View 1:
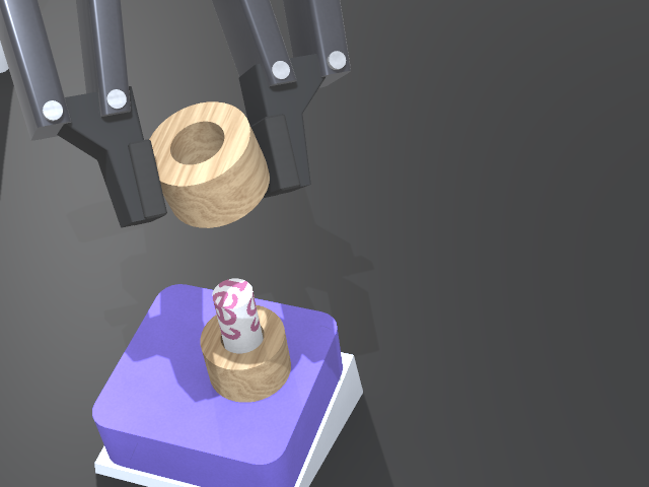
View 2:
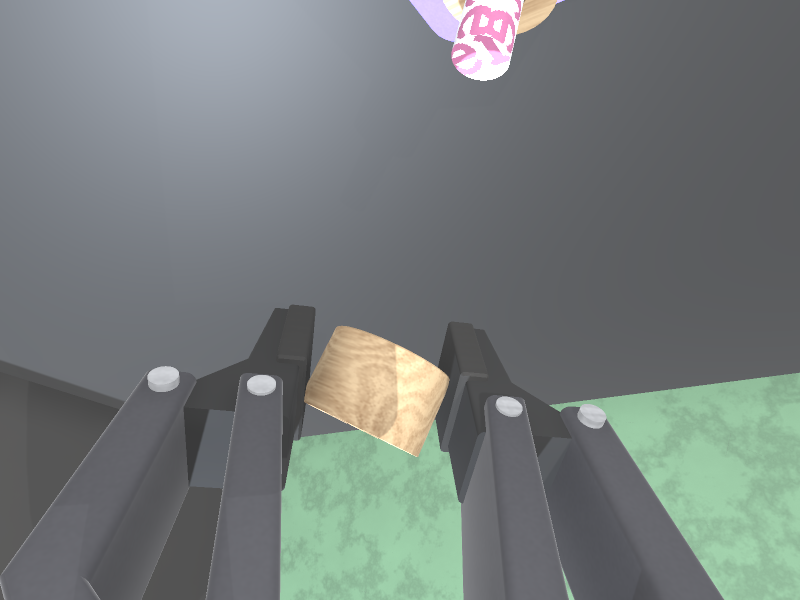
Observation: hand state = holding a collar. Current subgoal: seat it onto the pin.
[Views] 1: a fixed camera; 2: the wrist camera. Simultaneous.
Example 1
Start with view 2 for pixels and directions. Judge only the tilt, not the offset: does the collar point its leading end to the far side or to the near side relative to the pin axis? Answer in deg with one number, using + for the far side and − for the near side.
-2

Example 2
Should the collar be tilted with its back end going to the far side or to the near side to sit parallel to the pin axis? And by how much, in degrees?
near side, 2 degrees

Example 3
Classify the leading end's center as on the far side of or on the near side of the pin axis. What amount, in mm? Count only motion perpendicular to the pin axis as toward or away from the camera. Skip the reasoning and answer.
far side, 20.7 mm

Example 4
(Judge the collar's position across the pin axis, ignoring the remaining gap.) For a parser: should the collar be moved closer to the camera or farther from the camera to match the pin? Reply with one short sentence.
It should be moved closer to the camera.

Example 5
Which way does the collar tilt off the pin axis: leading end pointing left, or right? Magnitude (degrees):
right, 11 degrees

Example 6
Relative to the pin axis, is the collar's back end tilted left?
yes

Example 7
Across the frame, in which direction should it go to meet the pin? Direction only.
right

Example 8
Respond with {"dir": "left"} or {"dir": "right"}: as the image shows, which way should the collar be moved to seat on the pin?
{"dir": "right"}
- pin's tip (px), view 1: [232, 293]
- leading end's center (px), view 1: [219, 186]
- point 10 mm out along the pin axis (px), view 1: [227, 270]
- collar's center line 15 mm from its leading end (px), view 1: [199, 147]
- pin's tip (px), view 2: [480, 58]
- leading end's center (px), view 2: [393, 354]
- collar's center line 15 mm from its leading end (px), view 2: [361, 420]
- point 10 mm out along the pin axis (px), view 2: [470, 97]
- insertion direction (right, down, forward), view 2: [0.24, -0.93, 0.29]
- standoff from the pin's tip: 61.4 mm
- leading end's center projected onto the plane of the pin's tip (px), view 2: [453, 117]
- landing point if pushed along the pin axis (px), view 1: [254, 341]
